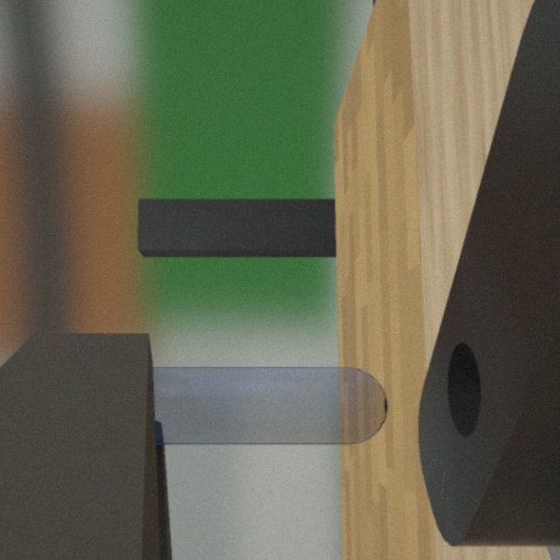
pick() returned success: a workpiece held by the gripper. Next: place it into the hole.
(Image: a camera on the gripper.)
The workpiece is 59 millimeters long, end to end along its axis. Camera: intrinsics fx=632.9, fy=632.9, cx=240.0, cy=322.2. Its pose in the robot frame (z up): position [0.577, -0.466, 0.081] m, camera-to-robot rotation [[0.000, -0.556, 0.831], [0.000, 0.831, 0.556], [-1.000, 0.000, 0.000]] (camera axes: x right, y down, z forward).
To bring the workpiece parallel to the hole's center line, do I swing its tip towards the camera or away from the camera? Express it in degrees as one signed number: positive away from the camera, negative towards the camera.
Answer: 0
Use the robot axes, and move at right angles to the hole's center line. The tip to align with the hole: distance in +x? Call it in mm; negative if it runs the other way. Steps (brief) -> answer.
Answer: Move down in the image ≈ -2.6 mm, along [-0.65, 0.76, 0.00]
Move away from the camera ≈ -3.1 mm, along [0.76, 0.65, 0.00]
x: -2.6 × -0.65 + -3.1 × 0.76 = -0.7 mm
=> -0.7
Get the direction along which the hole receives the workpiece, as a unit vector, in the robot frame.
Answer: [0.00, 0.00, -1.00]
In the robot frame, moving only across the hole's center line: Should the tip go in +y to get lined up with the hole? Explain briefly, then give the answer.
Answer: Move down in the image ≈ -2.6 mm, along [-0.65, 0.76, 0.00]
Move away from the camera ≈ -3.1 mm, along [0.76, 0.65, 0.00]
y: -2.6 × 0.76 + -3.1 × 0.65 = -4.0 mm
=> no
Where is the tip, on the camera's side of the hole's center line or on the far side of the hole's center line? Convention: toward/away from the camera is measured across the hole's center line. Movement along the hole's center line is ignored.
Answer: far side
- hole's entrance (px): (462, 389)
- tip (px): (386, 405)
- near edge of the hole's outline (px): (480, 388)
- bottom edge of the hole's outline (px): (464, 437)
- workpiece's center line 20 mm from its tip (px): (262, 405)
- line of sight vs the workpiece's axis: 77°
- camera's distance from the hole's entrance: 10.7 cm
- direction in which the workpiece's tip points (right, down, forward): [1.00, 0.00, 0.00]
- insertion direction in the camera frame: [1.00, 0.00, 0.00]
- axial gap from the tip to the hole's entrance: 11.5 mm
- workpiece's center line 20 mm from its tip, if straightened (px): (262, 405)
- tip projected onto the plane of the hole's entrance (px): (457, 405)
